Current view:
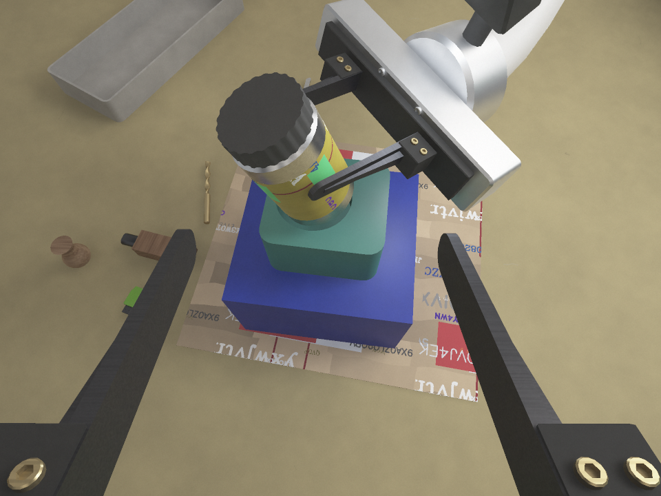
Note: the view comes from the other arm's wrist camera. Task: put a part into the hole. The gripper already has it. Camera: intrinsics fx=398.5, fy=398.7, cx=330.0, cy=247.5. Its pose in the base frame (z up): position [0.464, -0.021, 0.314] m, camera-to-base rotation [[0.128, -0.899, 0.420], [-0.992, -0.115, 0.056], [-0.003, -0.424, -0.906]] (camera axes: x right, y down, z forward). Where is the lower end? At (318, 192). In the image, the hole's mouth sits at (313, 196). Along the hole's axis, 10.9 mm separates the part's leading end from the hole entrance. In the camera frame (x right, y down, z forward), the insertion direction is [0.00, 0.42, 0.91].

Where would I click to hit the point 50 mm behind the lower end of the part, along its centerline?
(284, 146)

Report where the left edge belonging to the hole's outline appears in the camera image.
(275, 199)

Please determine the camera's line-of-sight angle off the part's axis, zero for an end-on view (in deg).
36°

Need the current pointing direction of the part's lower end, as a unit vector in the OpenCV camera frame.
[0.33, 0.36, 0.87]

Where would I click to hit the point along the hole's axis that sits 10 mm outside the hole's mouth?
(313, 188)

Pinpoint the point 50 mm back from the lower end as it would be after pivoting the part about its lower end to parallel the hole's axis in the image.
(315, 139)

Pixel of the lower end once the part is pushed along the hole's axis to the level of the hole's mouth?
(318, 201)

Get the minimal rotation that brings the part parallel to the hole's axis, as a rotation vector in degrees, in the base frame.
[19, 5, 0]

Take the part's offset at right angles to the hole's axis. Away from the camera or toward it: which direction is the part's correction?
Away from the camera.

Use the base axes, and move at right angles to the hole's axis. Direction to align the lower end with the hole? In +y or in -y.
+y

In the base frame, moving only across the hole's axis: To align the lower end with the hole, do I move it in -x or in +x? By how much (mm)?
+x, 3.4 mm

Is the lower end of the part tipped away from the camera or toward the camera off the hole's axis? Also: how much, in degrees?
away, 1°

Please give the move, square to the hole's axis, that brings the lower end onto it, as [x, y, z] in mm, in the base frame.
[3.4, 3.9, 0.0]
